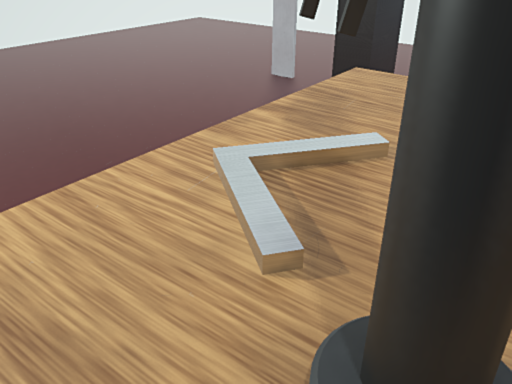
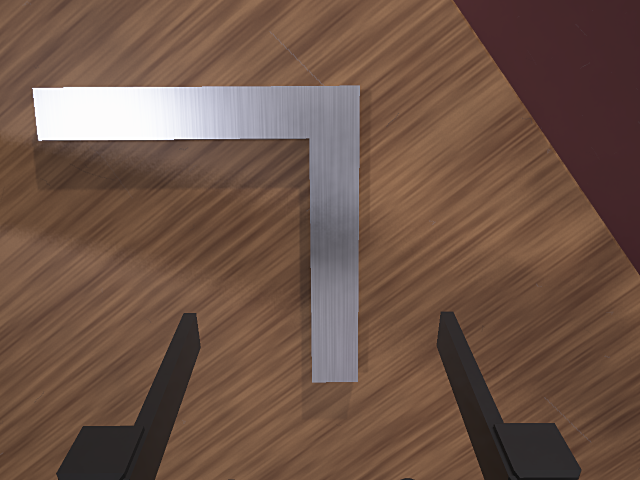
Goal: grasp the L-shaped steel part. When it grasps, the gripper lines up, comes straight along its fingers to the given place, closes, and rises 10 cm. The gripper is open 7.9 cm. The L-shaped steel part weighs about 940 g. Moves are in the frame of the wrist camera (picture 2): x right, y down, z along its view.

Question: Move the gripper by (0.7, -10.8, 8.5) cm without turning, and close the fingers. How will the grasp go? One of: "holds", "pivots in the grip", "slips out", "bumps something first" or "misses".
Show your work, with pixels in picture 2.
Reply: Open fingertips: (254, 84) and (410, 84)
Their height above the table: 1.8 cm
Way in: clear.
Between the pads: nothing. They close 0.1 cm short of it.
Answer: misses
